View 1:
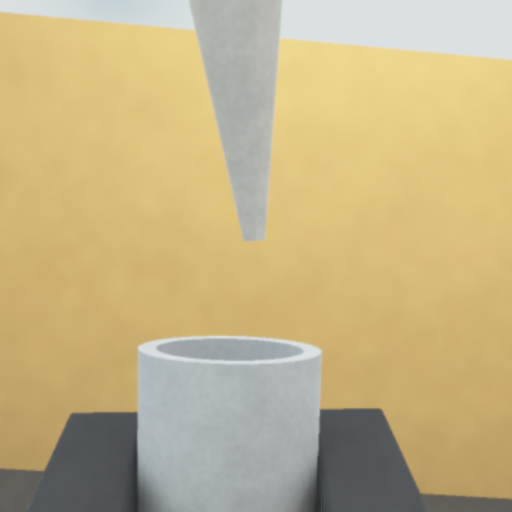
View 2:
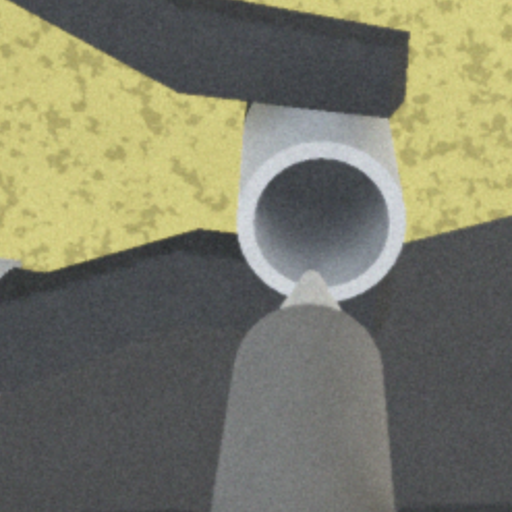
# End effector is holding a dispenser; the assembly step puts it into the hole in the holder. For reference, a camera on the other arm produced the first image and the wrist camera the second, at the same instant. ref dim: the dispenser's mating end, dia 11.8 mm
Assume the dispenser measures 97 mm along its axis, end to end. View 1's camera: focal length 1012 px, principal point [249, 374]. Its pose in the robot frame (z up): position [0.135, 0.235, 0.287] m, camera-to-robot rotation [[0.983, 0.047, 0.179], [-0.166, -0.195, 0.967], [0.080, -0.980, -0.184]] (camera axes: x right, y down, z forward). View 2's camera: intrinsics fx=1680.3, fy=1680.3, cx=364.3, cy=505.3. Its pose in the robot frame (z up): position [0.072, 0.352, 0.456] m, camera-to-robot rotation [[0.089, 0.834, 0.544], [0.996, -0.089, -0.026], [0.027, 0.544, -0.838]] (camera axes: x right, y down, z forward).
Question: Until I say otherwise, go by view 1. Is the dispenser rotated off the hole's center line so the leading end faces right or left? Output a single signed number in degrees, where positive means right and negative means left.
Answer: 6

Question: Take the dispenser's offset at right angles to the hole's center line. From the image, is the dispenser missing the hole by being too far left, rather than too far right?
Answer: No

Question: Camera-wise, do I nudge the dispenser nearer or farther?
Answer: farther

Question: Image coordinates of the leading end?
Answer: [254, 240]

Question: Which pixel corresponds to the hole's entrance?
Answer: [230, 348]

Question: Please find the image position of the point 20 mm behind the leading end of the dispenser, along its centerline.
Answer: [239, 46]

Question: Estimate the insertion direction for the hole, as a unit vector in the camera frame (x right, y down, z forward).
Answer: [-0.02, 0.98, 0.17]

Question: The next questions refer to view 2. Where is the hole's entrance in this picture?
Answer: [321, 224]

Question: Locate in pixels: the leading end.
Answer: [311, 280]

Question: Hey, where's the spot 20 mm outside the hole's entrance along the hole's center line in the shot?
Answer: [325, 287]

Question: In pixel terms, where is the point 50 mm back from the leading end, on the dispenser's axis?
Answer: [305, 441]

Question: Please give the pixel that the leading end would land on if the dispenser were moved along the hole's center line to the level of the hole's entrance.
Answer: [310, 242]

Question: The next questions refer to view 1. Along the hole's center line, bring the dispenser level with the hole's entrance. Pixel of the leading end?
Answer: [251, 350]
